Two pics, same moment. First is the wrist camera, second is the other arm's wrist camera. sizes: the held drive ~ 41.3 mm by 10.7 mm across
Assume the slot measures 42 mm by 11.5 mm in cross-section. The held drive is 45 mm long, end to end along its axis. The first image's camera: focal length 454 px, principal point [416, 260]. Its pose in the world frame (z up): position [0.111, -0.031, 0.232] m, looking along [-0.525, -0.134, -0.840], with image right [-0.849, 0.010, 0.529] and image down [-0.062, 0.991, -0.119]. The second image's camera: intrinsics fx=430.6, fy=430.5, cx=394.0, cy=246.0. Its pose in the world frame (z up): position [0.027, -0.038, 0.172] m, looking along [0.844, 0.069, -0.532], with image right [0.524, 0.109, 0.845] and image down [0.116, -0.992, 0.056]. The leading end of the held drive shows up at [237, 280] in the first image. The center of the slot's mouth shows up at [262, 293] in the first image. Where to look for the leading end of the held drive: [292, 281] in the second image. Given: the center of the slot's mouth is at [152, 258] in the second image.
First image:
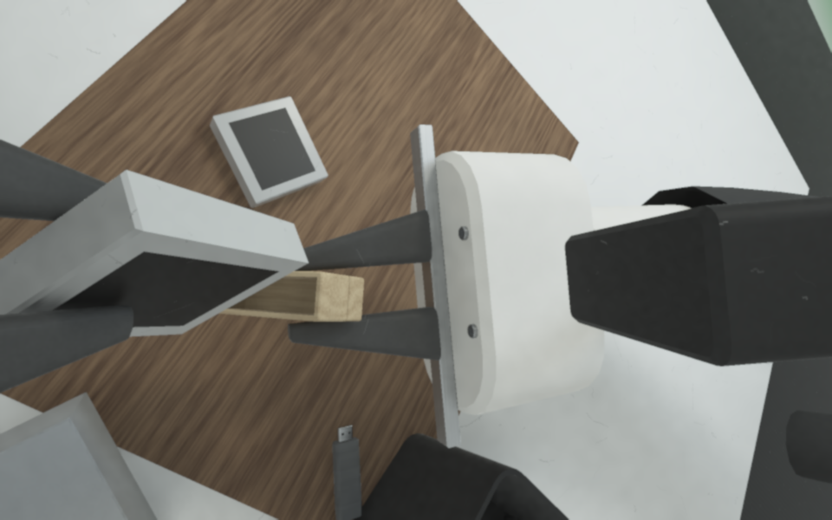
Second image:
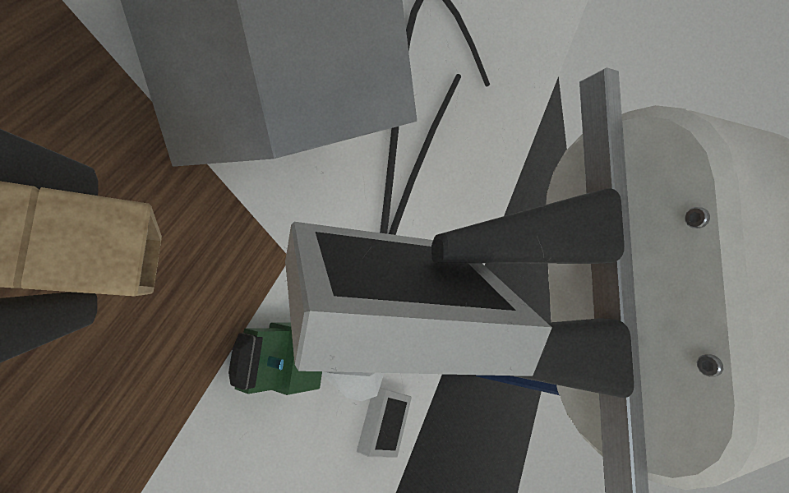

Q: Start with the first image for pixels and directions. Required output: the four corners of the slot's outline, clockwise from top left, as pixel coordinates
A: [217, 274], [317, 277], [314, 315], [214, 308]
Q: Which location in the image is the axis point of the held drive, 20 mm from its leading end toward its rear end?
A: [171, 274]
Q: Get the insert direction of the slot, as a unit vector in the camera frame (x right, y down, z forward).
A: [0.44, 0.12, 0.89]
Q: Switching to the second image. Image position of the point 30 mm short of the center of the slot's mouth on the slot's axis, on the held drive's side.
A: [298, 273]
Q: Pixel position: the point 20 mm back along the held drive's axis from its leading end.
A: [389, 289]
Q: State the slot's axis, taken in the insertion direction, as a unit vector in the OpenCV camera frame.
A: [-0.89, -0.13, -0.43]
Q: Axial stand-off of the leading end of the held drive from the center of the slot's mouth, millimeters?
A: 25.1 mm
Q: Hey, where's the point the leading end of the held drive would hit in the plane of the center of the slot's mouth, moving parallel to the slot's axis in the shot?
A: [144, 267]
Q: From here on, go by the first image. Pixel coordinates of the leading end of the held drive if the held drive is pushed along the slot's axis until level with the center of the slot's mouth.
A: [303, 287]
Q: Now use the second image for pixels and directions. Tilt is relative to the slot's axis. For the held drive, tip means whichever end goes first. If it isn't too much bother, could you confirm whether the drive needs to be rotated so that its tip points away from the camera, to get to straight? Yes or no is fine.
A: No
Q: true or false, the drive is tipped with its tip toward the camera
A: false
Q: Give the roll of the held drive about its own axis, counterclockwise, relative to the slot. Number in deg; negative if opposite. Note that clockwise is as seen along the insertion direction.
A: +28
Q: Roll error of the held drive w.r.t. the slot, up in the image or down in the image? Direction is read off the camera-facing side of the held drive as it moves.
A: Down
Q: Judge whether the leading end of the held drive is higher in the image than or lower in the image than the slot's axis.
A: Lower
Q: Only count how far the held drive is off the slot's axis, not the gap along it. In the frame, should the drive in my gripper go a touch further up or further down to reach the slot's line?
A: up
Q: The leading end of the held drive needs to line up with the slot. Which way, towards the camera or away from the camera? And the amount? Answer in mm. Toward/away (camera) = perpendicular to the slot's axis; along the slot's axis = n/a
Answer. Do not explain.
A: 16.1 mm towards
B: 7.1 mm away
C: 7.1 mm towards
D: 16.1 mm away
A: D
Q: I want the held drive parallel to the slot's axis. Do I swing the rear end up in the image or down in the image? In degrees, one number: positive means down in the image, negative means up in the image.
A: 0
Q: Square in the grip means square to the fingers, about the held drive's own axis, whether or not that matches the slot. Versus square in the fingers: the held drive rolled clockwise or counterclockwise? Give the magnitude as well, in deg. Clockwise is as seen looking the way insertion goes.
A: 27° counterclockwise
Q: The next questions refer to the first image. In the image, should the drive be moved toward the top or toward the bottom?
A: Bottom
